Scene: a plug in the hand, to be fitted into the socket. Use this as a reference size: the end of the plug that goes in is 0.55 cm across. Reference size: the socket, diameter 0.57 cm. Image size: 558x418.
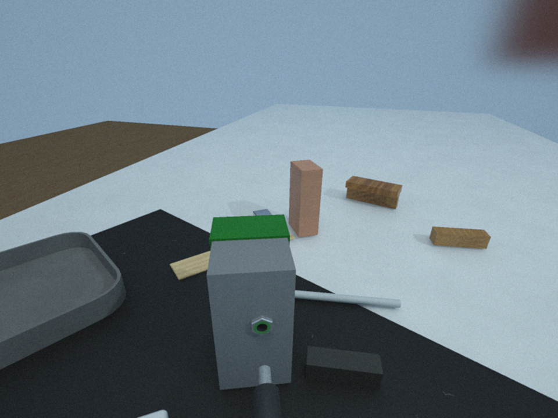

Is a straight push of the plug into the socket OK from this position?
No. Move the plug 0.5 mm right. Then slide it straight in.
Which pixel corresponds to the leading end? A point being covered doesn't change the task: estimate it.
(264, 367)
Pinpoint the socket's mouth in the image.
(262, 327)
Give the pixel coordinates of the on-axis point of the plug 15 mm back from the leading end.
(266, 401)
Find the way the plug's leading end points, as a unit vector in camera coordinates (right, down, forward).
[-0.11, -0.42, 0.90]
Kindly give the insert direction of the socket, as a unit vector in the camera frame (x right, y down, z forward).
[-0.11, -0.44, 0.89]
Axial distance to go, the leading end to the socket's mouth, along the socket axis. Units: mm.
22.9 mm
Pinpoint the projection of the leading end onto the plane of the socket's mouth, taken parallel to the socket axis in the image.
(261, 327)
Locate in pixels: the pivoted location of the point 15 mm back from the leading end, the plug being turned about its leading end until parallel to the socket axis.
(266, 401)
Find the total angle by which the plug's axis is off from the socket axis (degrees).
1
